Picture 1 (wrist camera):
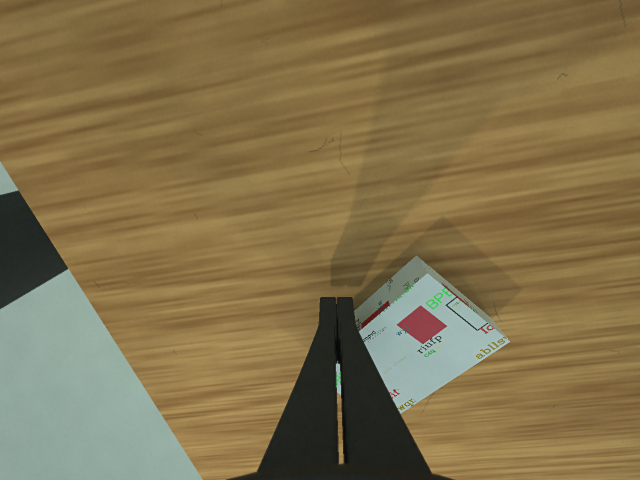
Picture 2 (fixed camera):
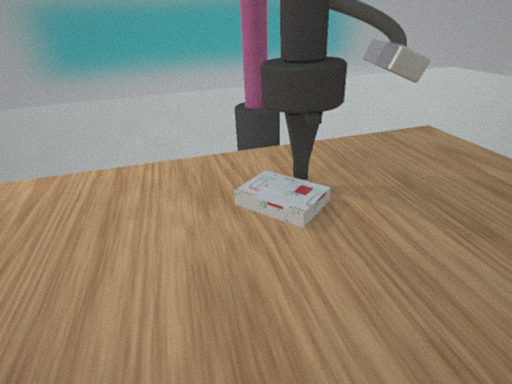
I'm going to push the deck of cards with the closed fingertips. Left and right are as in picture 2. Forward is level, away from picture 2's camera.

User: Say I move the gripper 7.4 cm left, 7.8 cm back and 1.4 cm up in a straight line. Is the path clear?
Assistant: No
